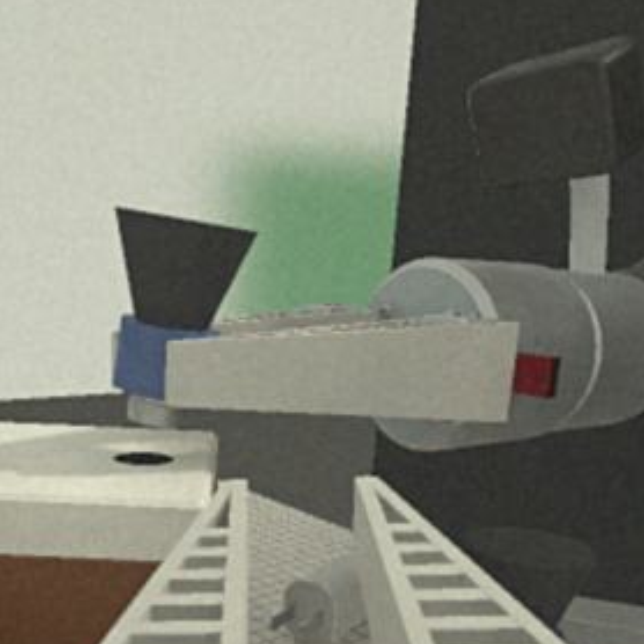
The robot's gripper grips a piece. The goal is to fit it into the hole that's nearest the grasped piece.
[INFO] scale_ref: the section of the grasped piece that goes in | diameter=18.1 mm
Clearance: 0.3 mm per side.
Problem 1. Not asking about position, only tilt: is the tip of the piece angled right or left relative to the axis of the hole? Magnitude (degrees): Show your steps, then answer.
Tip at (156, 420)
50 mm back along its center line: (182, 250)
If it were straight, that would be at (159, 247)
The difference has a component of 22.3 px right
At about 3.52 px/mm, that's 22.3 / 3.52 = 6.3 mm
Its upper end leans asin(6.3 / 50) = 7° that way, so its tip points left
Final answer: left, 7°

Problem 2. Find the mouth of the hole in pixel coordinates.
(143, 458)

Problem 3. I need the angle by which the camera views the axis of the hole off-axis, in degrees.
77°

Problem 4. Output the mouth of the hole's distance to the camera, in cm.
24.0 cm

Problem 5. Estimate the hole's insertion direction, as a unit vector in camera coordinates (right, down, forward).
[-0.04, 0.96, 0.27]

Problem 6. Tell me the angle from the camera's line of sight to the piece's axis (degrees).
76°

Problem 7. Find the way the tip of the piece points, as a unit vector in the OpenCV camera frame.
[-0.17, 0.94, 0.31]

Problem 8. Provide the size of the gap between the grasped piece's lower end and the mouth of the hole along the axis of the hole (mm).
11.5 mm

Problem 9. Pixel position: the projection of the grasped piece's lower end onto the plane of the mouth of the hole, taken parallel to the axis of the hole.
(156, 456)
